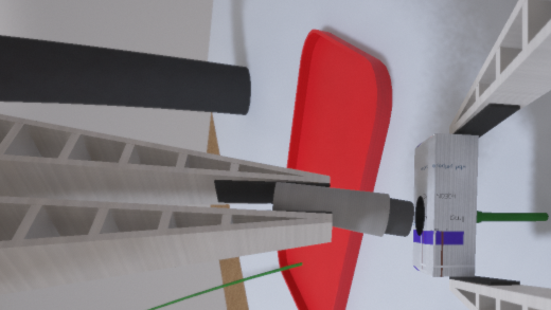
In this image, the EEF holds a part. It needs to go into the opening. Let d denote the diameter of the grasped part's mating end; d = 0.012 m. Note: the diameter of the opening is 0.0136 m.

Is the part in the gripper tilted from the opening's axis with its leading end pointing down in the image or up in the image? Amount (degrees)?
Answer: Down, 7.9°
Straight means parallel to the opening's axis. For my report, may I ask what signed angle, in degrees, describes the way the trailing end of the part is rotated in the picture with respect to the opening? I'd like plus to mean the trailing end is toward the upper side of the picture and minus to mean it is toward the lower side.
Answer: +7.9°
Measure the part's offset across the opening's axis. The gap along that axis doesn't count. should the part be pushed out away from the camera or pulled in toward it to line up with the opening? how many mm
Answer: pushed out away from the camera, 2.7 mm
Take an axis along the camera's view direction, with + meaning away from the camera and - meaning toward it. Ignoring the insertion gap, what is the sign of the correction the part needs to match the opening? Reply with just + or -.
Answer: +
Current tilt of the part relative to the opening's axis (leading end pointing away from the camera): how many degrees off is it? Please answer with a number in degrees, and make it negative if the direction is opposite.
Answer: 0.8
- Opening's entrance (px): (419, 215)
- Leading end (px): (409, 219)
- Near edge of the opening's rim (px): (424, 215)
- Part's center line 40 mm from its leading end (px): (285, 199)
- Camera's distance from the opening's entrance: 15.2 cm
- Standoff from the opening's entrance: 4.3 mm
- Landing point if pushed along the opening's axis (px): (421, 219)
